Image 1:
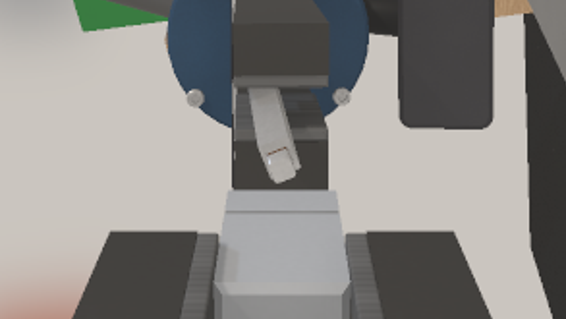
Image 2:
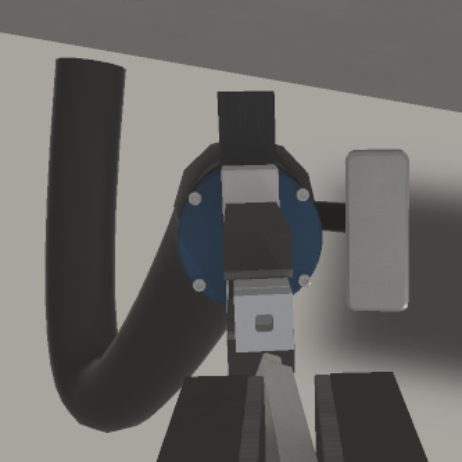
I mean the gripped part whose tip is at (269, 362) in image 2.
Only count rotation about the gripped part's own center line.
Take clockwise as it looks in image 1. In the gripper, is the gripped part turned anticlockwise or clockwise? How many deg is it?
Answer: 21° anticlockwise
